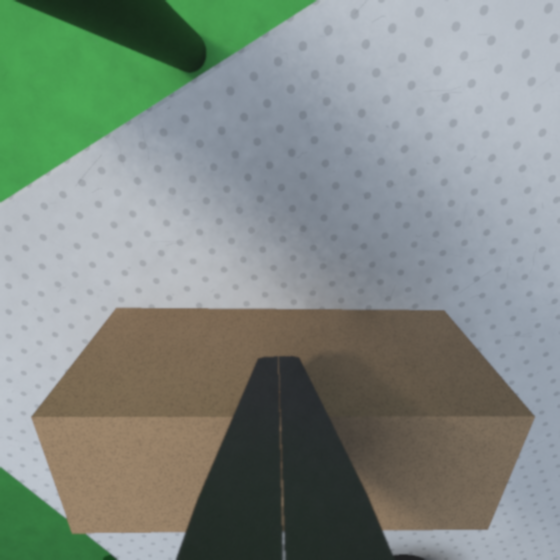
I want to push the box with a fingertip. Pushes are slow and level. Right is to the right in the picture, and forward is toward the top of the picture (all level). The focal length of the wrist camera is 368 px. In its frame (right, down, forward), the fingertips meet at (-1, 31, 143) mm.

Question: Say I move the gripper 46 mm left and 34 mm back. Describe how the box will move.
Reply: It slides, and turns counterclockwise by about 10° (seen from above).

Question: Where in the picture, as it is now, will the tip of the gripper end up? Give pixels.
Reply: (170, 425)

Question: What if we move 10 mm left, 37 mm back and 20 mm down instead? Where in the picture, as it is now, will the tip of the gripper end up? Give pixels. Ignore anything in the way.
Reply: (258, 396)

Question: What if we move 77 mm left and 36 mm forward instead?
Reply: (55, 278)
